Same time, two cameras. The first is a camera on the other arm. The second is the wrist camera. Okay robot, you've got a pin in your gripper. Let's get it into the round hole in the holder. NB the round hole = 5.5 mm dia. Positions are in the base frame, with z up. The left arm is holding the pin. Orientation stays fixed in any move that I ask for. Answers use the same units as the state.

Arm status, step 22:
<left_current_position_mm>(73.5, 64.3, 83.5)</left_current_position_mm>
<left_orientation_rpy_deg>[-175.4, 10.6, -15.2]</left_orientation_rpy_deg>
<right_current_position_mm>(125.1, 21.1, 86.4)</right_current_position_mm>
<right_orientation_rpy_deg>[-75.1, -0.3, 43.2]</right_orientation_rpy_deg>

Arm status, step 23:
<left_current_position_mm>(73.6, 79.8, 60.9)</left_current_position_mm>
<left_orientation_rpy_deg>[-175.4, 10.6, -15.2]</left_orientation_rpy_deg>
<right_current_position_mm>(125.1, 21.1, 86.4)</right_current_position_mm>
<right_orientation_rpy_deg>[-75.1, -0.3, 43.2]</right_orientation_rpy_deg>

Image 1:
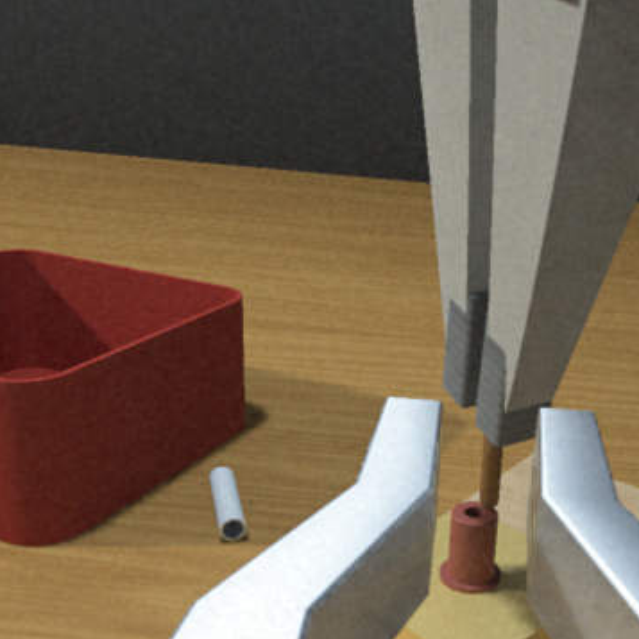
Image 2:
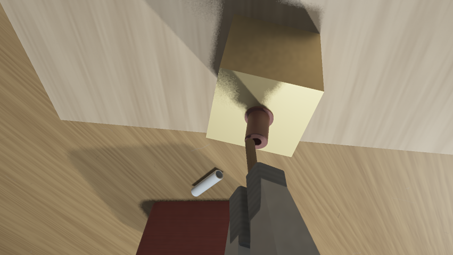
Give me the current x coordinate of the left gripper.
73.6 mm
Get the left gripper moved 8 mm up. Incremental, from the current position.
(0.0, 0.0, 8.0)
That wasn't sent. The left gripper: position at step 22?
(73.5, 64.3, 83.5)
